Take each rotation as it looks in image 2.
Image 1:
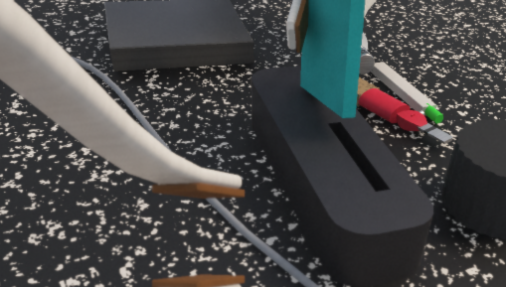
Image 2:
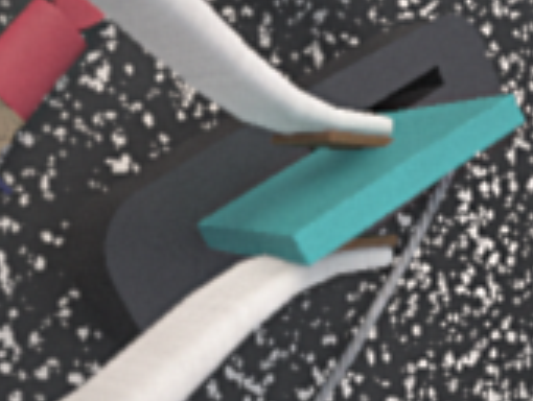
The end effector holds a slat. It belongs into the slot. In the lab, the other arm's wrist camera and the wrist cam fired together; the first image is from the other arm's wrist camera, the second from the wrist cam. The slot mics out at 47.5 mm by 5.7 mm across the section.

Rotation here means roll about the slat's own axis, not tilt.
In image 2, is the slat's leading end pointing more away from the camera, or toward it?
Away
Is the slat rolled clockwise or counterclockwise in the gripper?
Counterclockwise
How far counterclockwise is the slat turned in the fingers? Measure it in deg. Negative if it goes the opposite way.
29
